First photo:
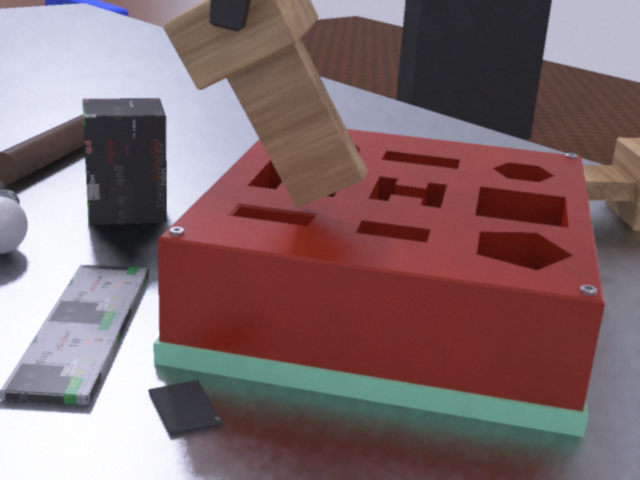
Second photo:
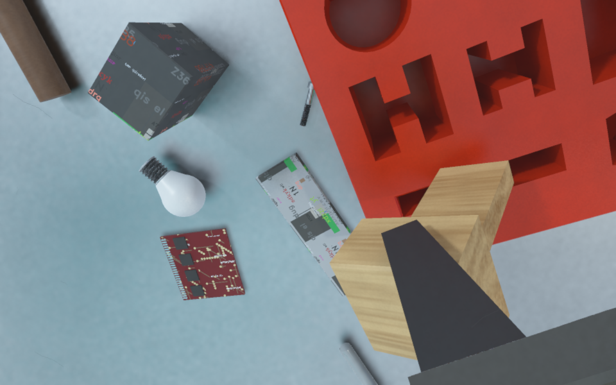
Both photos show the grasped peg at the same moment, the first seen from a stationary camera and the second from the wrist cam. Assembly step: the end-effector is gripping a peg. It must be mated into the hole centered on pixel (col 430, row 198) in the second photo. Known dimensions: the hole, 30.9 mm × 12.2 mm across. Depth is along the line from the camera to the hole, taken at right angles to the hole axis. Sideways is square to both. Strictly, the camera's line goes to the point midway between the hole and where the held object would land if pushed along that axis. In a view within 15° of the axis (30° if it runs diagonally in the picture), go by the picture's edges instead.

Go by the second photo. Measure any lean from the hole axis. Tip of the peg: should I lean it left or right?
Left.

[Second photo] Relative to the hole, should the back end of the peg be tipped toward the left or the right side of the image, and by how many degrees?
Toward the right side, 30 degrees

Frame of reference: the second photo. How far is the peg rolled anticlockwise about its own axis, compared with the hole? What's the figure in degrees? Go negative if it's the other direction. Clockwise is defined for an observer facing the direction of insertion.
1

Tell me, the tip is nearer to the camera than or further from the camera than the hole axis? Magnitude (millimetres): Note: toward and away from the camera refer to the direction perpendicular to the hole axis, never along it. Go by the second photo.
nearer, 4.8 mm

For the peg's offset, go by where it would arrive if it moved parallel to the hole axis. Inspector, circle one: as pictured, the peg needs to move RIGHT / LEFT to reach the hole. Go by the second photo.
Left

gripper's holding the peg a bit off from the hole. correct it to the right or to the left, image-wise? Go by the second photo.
to the left

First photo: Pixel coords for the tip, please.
x=332, y=189

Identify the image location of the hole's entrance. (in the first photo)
x=272, y=214

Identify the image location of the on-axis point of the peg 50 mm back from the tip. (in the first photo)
x=273, y=77

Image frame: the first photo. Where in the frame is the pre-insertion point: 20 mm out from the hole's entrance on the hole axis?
x=274, y=166

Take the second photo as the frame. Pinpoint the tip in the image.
x=475, y=175

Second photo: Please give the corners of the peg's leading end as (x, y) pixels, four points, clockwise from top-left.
x=440, y=168, x=508, y=160, x=514, y=182, x=446, y=188

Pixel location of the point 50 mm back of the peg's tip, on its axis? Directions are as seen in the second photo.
x=441, y=245

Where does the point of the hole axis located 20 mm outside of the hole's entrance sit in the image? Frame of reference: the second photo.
x=438, y=216

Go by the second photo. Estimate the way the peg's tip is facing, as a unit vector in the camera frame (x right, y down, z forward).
[0.53, -0.55, 0.65]

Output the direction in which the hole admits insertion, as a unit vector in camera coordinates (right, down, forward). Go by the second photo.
[0.10, -0.39, 0.91]

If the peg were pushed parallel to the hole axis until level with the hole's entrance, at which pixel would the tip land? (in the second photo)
x=469, y=167

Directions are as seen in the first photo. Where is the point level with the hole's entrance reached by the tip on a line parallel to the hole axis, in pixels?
x=330, y=213

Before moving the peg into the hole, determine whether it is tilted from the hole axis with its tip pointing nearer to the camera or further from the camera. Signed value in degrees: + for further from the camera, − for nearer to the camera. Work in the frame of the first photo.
-3

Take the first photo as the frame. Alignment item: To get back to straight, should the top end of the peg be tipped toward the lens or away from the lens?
The top end should be tipped 3° toward the lens.
